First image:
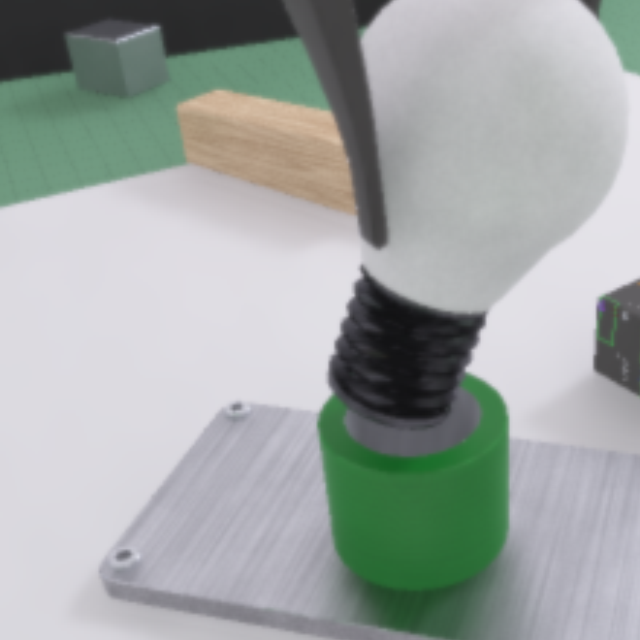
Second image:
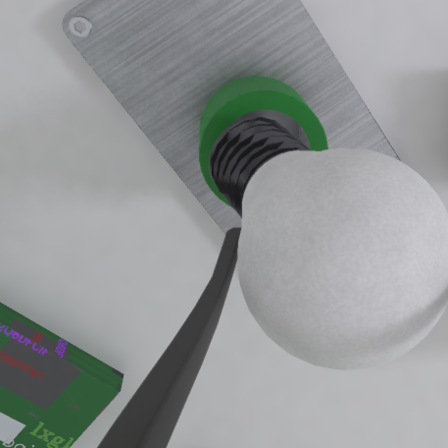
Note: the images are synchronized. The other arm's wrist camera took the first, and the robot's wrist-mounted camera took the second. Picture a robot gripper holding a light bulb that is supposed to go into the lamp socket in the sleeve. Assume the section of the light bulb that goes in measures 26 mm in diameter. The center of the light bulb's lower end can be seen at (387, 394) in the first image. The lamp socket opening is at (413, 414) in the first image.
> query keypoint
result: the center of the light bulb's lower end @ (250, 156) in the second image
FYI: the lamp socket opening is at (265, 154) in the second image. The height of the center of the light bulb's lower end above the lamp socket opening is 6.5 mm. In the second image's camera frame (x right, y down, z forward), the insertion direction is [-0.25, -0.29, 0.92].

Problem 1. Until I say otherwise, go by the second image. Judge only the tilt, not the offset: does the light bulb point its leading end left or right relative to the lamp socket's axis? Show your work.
Leading end at (250, 156)
50 mm back along its center line: (335, 243)
If it were straight, that would be at (265, 217)
The difference has a component of 60.4 px right
At about 4.54 px/mm, that's 60.4 / 4.54 = 13.3 mm
Its rear end leans asin(13.3 / 50) = 15° that way, so its leading end points left
=> left

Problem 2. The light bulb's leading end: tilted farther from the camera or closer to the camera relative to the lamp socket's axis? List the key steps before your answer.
Leading end at (250, 156)
50 mm back along its center line: (335, 243)
If it were straight, that would be at (265, 217)
The difference has a component of 51.2 px farther from the camera
At about 4.15 px/mm, that's 51.2 / 4.15 = 12.3 mm
Its rear end leans asin(12.3 / 50) = 14° that way, so its leading end points closer to the camera
=> closer

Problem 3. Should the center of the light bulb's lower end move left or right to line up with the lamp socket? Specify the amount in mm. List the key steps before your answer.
Leading end at (250, 156), lamp socket at (265, 154)
Gap along the axis ≈ 6.5 mm
Pushed straight in, it lands at (248, 151)
Its miss has a component of 14.8 px left
Scale that way ≈ 3.41 px/mm
Offset = 14.8 / 3.41 = 4.3 mm
=> right, 4.3 mm

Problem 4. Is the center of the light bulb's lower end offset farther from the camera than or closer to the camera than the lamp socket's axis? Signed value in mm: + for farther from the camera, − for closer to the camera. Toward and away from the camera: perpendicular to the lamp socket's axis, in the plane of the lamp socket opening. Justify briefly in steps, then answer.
The second image: leading end at (250, 156), lamp socket at (265, 154)
The first image: leading end at (387, 394), lamp socket at (413, 414)
Let g be the gap along the axis, d the offset away from the second image's camera, and s the offset to the right in the second image
s ≈ -4.3 mm
In the second image it looks -0.8 mm out along the axis: 0.27 g + 0.96 d + 0.04 s = -0.8
In the first image it looks 4.2 mm out along the axis: 0.82 g - 0.35 d + 0.45 s = 4.2
Solving: g = 6.4 mm, d = -2.5 mm
=> -2.5
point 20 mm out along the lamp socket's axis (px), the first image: (407, 328)
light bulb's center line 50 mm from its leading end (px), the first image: (473, 154)
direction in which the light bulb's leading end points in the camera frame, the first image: [-0.33, 0.82, 0.47]
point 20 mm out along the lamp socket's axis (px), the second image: (271, 173)
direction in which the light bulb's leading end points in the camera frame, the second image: [-0.54, -0.42, 0.73]
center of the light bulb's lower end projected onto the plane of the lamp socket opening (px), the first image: (390, 421)
